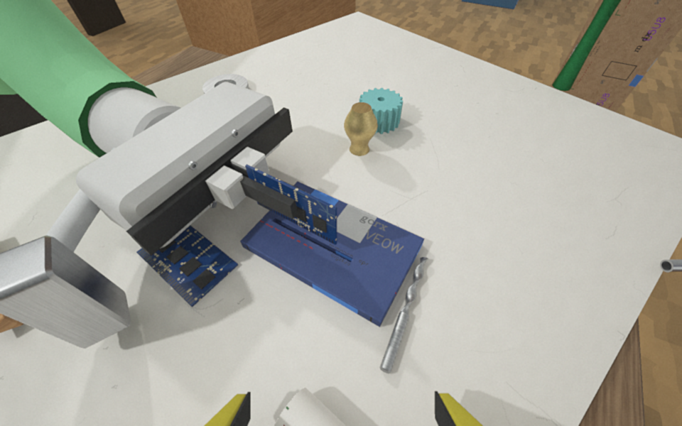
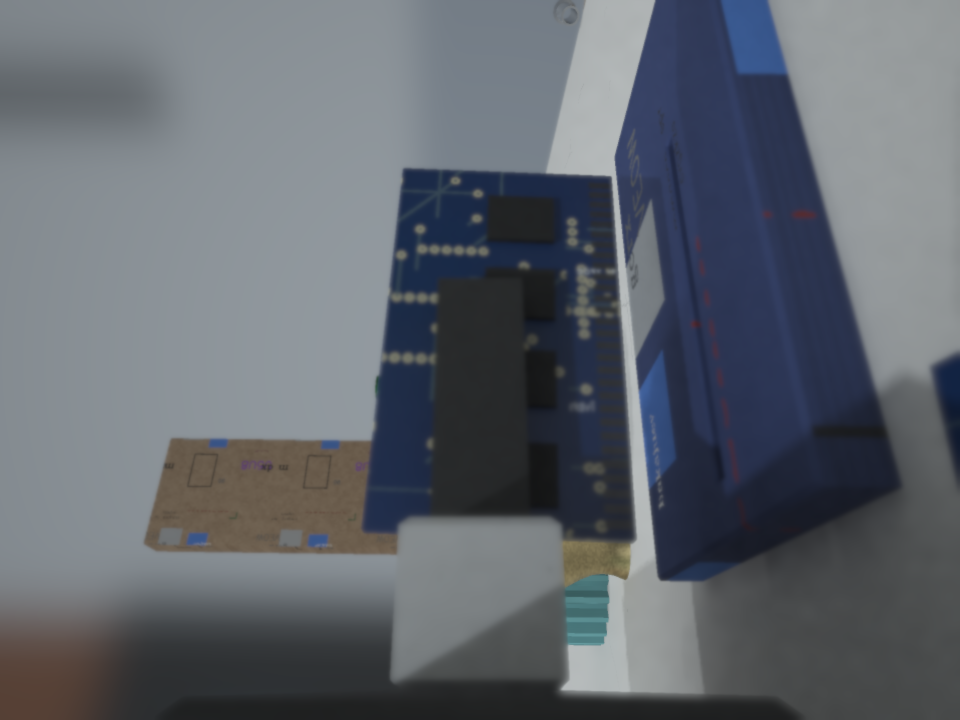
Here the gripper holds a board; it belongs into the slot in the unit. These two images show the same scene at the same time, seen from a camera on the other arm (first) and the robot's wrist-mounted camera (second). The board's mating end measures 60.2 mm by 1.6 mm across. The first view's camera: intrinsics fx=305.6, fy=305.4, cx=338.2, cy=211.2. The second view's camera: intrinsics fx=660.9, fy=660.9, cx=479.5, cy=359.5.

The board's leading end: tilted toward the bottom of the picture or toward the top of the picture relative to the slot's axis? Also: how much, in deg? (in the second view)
1.5° down
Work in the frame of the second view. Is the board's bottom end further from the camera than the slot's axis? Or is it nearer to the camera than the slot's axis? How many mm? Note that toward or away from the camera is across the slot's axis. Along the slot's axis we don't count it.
5.9 mm nearer
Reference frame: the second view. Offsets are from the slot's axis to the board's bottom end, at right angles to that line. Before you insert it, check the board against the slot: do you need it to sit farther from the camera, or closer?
Farther
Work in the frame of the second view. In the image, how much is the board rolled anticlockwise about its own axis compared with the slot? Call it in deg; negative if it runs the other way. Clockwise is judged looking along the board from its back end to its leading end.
0.0
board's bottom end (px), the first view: (295, 222)
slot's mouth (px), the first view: (310, 238)
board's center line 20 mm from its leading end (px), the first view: (291, 202)
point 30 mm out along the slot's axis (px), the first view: (306, 209)
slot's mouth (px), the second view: (690, 287)
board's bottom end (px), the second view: (621, 336)
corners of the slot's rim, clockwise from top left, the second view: (670, 133), (723, 476), (716, 482), (665, 146)
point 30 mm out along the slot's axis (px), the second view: (499, 284)
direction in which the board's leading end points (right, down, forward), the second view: [1.00, 0.04, 0.00]
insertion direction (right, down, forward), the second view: [1.00, 0.01, 0.00]
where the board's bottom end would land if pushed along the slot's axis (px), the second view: (701, 337)
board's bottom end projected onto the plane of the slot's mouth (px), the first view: (297, 233)
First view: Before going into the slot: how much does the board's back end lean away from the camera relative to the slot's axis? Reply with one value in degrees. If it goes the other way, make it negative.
-1.4
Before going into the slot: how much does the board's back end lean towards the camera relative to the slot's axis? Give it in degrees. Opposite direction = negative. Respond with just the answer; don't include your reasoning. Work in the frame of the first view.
+1.4
